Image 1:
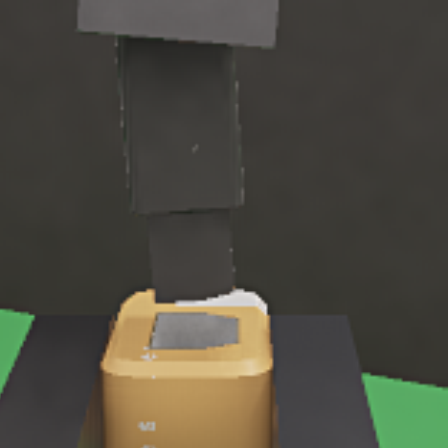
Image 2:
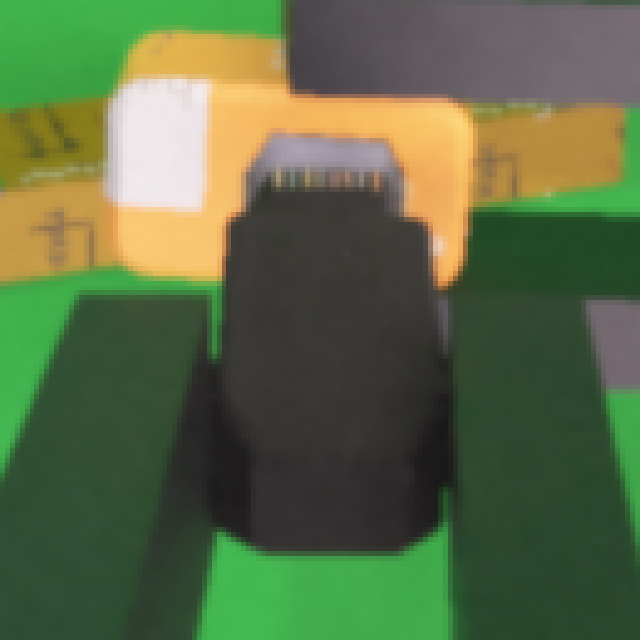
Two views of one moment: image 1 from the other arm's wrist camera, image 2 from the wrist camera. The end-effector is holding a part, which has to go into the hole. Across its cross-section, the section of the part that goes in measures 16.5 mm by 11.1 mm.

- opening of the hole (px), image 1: [195, 330]
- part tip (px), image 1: [195, 283]
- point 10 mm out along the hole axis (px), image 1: [195, 262]
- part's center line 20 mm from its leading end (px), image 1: [184, 146]
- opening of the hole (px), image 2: [325, 189]
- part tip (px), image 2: [325, 216]
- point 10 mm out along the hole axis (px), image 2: [321, 228]
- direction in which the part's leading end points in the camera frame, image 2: [-0.04, -0.42, 0.91]
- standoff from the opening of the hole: 7 mm
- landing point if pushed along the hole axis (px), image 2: [327, 188]
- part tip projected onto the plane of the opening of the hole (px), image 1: [195, 330]
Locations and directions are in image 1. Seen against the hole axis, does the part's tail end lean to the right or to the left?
left
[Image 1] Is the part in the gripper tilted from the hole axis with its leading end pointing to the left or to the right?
right
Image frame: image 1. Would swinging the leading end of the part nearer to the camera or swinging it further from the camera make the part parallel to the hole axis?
nearer
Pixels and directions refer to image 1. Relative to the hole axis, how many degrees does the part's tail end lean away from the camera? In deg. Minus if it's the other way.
-2.9
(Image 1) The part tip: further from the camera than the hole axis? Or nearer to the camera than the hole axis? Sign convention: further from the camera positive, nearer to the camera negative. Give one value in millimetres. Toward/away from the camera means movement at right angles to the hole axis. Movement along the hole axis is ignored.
0
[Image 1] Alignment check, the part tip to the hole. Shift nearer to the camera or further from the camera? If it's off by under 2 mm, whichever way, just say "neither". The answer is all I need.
neither
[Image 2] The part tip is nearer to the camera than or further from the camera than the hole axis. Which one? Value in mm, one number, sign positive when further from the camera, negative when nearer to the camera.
0
